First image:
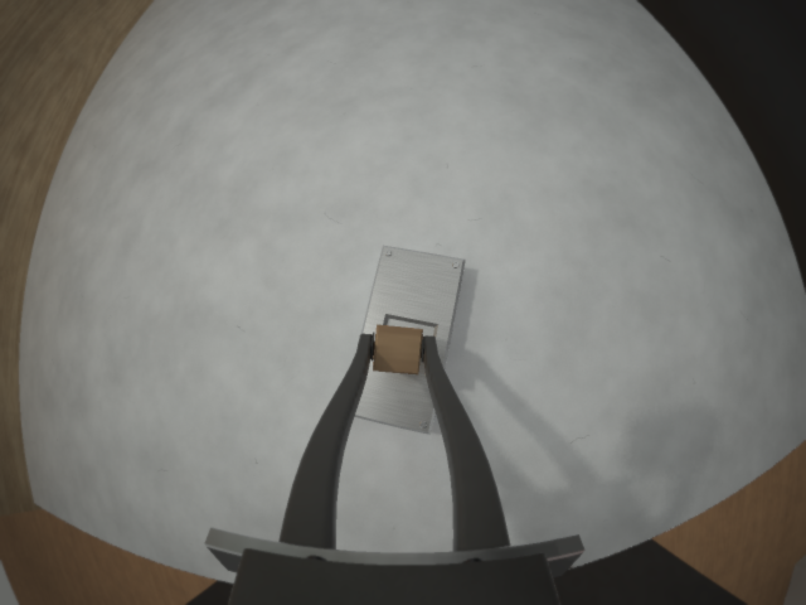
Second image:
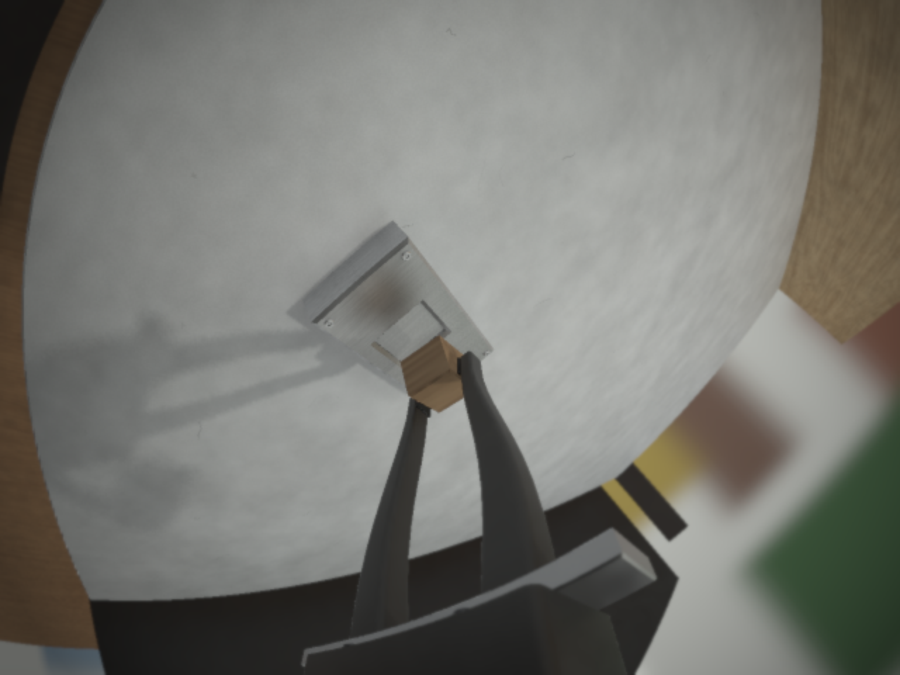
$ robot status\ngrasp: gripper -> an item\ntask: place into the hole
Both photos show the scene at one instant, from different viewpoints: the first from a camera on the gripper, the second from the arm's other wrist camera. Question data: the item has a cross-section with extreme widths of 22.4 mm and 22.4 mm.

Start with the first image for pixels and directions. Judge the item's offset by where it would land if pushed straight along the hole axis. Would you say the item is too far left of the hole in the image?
Yes
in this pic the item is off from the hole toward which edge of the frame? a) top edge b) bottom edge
b
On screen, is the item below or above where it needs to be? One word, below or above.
below
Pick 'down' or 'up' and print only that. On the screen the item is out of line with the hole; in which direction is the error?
down
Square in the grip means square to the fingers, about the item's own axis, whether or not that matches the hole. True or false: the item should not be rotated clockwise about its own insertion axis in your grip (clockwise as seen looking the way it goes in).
True
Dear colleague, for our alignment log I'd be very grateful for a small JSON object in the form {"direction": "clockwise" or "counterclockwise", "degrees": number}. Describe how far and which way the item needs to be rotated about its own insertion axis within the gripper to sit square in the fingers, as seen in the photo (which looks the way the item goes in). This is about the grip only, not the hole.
{"direction": "counterclockwise", "degrees": 4}
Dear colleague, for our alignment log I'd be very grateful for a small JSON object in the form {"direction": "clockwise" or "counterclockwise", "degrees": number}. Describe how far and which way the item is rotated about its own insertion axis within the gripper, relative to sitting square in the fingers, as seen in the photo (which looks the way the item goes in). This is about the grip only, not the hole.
{"direction": "clockwise", "degrees": 4}
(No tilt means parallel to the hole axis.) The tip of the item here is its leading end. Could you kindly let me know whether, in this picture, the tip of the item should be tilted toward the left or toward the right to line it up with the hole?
The tip should be tilted toward the right.
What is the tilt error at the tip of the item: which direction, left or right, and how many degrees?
Left, 12°
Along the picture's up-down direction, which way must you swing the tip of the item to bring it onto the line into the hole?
Downward
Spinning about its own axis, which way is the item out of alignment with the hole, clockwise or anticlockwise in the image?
It's out anticlockwise.
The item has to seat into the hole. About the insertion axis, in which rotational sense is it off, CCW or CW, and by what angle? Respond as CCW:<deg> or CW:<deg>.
CCW:7
